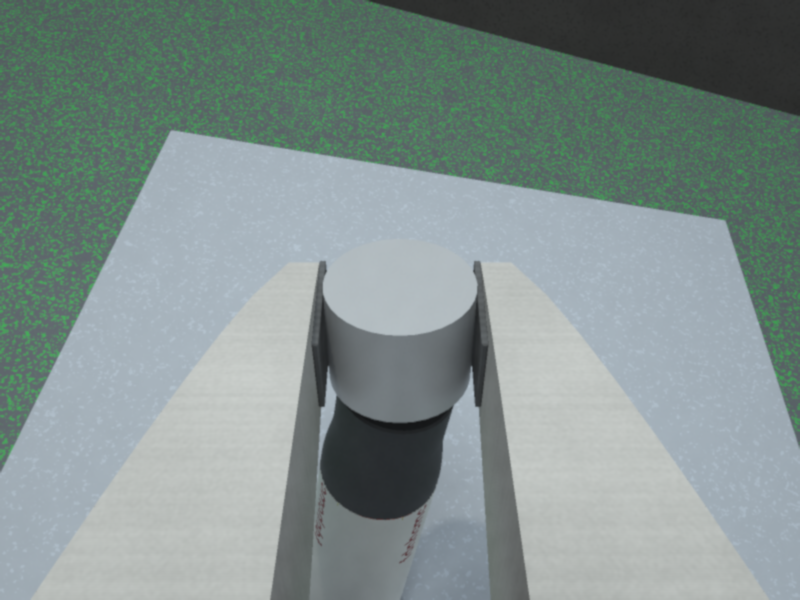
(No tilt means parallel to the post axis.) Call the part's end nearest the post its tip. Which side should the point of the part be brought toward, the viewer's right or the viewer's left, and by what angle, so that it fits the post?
The viewer's left, 9°
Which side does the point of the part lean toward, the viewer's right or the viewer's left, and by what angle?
The viewer's right, 9°
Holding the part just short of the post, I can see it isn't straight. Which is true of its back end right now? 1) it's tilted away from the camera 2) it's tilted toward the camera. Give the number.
1
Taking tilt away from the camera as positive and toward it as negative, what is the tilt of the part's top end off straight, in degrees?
+4°
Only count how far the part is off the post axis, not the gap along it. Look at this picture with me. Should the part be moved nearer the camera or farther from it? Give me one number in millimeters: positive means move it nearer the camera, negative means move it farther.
-0.9 mm
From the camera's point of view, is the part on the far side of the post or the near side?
The near side
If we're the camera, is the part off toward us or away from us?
toward us
